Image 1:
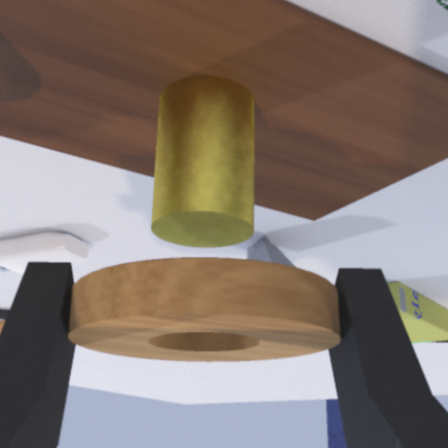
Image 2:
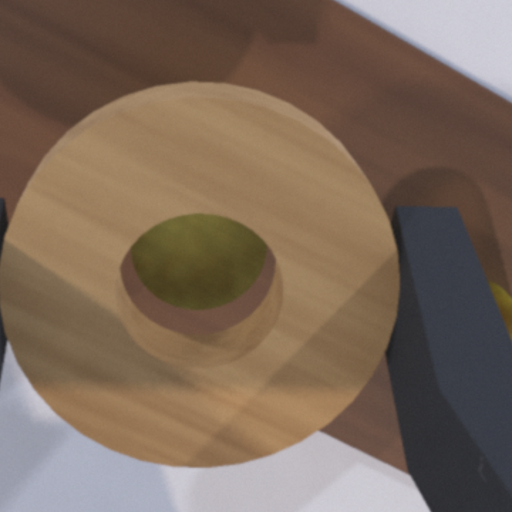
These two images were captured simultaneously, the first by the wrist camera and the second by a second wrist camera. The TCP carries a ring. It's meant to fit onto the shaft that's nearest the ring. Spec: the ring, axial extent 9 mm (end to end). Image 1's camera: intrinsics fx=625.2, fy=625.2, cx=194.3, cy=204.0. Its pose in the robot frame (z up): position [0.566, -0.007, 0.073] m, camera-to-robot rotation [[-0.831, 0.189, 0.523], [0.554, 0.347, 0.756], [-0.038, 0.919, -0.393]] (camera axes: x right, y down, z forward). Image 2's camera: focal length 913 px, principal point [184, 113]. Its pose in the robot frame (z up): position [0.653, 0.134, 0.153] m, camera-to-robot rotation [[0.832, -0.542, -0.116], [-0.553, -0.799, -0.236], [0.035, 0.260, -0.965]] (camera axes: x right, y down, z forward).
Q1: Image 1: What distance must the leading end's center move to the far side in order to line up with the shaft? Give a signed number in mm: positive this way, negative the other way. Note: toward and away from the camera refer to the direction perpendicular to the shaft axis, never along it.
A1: -2.9
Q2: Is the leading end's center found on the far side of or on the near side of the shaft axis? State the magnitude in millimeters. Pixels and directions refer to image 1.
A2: Far side, 2.9 mm
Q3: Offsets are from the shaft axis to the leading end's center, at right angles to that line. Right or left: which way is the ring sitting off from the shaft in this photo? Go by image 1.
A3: right
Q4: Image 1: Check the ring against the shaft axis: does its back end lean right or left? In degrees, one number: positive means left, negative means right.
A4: -1
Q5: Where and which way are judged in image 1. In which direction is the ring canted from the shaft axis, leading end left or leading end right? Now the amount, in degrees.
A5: Left, 1°
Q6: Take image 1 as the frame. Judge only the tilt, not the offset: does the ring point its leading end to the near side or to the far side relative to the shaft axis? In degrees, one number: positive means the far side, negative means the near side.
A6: -1
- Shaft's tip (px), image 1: [202, 230]
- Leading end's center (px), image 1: [204, 295]
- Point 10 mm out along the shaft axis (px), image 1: [200, 281]
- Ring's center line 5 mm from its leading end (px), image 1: [204, 322]
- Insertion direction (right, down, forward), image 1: [0.04, -0.92, 0.39]
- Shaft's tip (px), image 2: [199, 248]
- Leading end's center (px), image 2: [197, 263]
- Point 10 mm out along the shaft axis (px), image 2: [202, 277]
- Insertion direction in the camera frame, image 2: [-0.04, -0.26, 0.96]
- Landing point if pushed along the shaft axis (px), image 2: [193, 229]
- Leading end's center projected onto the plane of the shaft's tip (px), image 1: [206, 236]
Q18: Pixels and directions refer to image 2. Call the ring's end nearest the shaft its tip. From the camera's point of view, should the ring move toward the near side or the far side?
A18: Toward the far side.
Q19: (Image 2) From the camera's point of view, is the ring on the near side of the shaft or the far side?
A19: The near side.
